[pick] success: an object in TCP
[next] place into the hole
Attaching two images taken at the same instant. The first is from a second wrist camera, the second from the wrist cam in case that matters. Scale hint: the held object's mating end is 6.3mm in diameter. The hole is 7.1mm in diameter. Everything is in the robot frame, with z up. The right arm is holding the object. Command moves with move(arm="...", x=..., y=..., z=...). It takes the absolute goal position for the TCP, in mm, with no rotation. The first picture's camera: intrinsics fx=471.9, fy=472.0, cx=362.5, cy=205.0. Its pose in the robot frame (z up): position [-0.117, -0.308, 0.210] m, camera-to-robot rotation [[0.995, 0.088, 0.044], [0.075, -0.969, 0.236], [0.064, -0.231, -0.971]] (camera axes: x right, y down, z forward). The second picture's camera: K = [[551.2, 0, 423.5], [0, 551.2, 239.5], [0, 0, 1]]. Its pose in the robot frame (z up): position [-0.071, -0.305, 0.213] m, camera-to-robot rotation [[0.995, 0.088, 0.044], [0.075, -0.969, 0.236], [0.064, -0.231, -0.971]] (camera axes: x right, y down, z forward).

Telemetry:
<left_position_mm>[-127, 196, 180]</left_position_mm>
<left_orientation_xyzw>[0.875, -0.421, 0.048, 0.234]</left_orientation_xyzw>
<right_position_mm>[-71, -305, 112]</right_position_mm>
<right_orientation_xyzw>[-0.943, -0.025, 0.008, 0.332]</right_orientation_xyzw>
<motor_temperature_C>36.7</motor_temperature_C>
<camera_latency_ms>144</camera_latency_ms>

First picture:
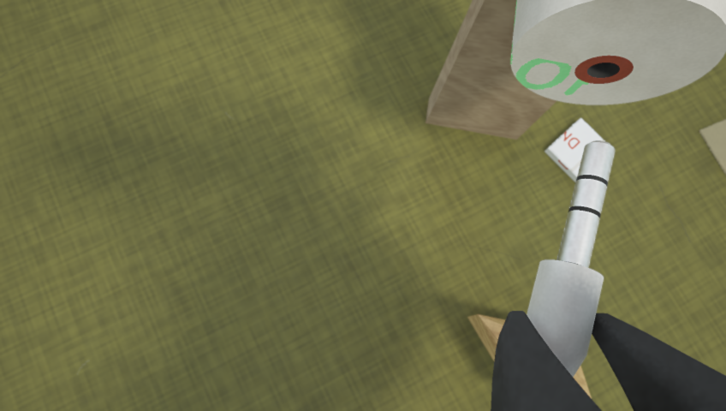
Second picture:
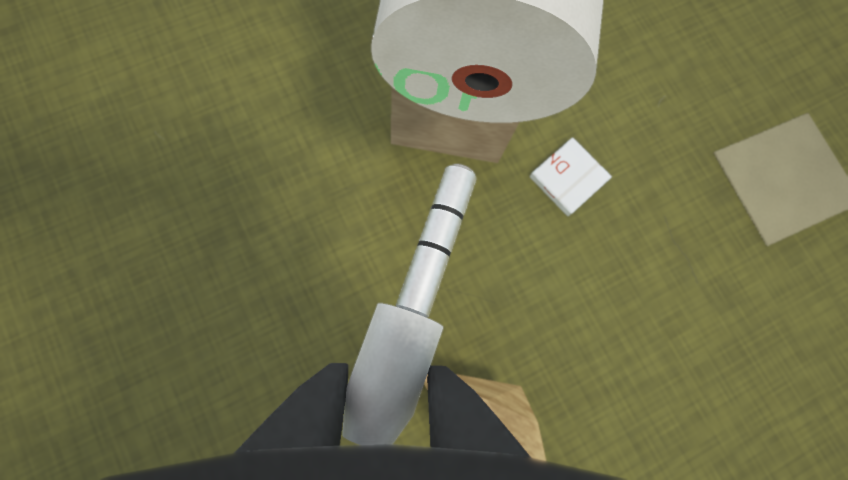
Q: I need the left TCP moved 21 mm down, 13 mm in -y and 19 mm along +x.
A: move(arm="left", x=-108, y=183, z=159)
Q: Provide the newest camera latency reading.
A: 144 ms
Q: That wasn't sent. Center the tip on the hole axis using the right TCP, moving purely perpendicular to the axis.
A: move(arm="right", x=-70, y=-305, z=109)
